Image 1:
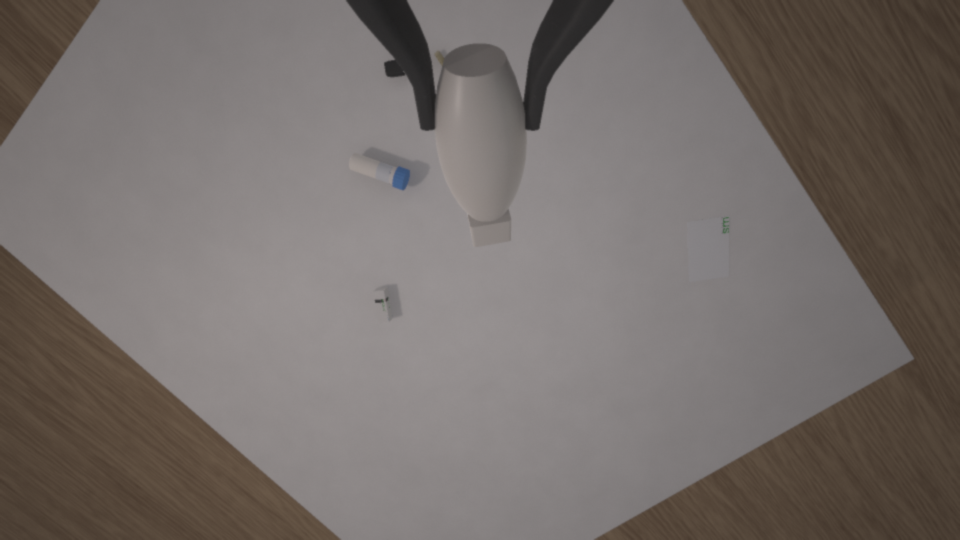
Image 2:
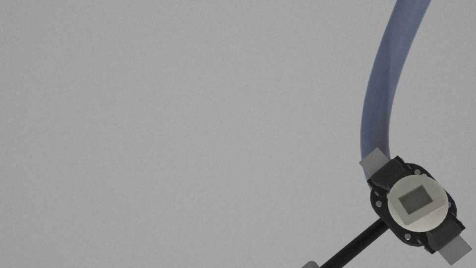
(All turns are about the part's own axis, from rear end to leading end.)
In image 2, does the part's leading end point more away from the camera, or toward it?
toward
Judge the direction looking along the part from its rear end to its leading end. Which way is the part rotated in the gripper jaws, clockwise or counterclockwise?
counterclockwise
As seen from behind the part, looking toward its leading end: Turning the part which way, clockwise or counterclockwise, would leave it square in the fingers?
clockwise
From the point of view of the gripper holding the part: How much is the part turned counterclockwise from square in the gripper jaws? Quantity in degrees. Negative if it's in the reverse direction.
9
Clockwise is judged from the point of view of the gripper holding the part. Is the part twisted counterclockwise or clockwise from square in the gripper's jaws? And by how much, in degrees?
9 degrees counterclockwise
